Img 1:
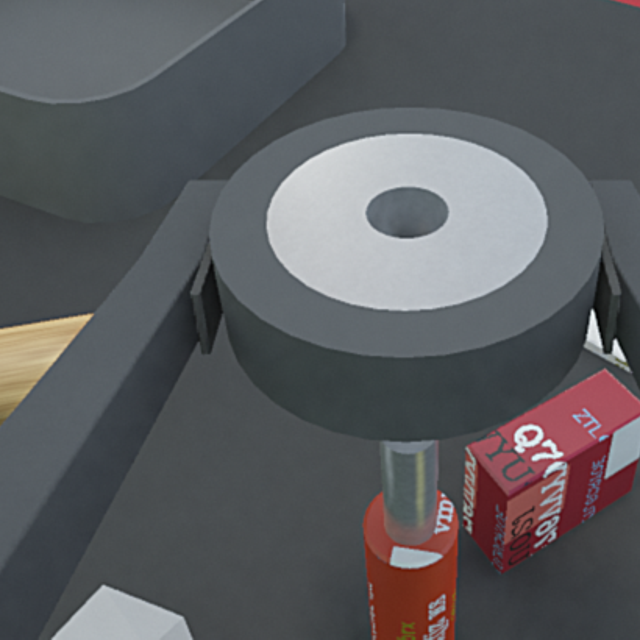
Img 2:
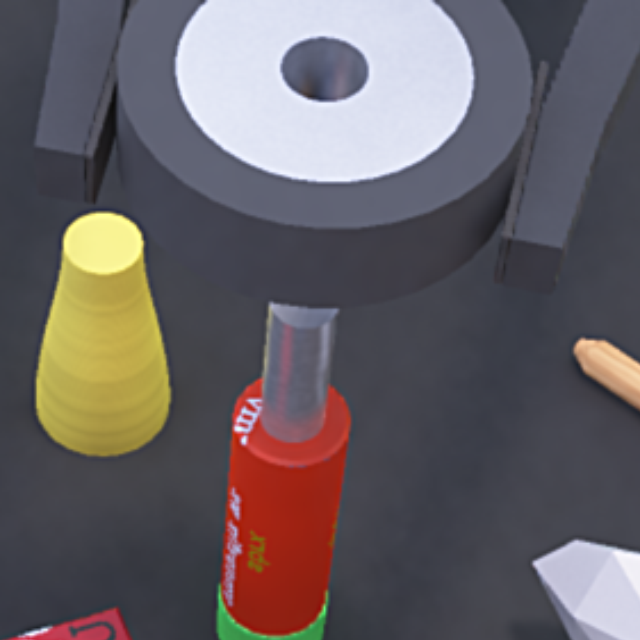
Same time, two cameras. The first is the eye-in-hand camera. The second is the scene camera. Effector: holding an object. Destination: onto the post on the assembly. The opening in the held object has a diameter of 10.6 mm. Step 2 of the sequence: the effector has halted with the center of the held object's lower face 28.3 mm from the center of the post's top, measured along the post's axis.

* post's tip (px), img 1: [408, 429]
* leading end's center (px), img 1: [409, 298]
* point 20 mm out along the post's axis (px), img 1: [406, 341]
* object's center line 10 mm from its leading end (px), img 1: [407, 243]
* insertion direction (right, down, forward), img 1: [0.00, 0.78, 0.63]
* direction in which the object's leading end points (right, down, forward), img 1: [0.00, 0.78, 0.63]
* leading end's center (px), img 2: [315, 156]
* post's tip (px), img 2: [304, 301]
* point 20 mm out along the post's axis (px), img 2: [315, 200]
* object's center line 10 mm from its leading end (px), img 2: [321, 100]
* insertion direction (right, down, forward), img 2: [-0.03, 0.51, 0.86]
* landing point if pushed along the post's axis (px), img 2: [300, 301]
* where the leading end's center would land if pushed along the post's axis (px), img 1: [411, 428]
